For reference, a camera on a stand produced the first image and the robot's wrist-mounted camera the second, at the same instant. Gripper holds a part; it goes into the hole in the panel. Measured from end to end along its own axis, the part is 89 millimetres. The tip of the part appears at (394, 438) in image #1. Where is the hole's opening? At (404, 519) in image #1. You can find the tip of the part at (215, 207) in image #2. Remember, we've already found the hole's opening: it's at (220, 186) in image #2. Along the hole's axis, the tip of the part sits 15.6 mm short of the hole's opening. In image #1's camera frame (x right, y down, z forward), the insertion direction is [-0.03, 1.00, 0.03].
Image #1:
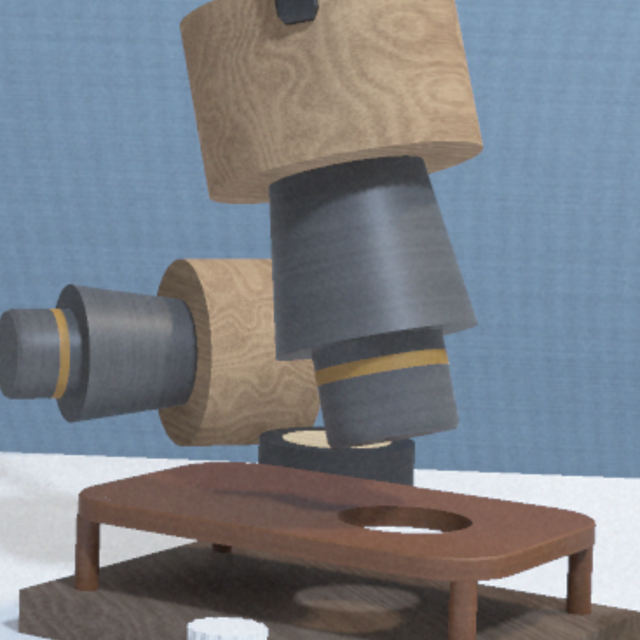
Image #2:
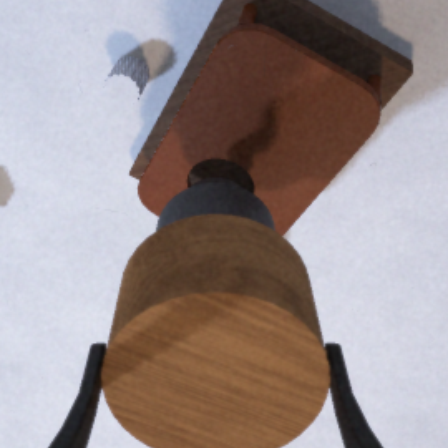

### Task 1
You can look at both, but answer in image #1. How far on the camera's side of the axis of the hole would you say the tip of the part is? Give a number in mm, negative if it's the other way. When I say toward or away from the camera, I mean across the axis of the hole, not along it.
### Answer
-1.1
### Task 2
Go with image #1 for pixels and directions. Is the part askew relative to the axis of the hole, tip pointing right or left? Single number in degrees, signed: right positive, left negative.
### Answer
+13
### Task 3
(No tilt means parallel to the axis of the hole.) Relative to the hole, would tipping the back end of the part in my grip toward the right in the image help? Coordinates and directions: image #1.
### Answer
Yes
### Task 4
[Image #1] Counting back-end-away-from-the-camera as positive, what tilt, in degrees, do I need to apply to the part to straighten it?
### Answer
-11 degrees
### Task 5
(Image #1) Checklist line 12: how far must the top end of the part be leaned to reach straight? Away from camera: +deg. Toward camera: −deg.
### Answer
-11°
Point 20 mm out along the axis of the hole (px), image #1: (408, 417)
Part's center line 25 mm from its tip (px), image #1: (371, 313)
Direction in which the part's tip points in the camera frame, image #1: [0.17, 0.97, -0.18]
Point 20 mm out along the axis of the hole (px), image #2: (210, 220)
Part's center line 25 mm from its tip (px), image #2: (215, 244)
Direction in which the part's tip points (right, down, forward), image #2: [0.00, -0.47, 0.88]
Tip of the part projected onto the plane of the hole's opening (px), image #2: (223, 181)
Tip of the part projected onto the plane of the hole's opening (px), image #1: (391, 517)
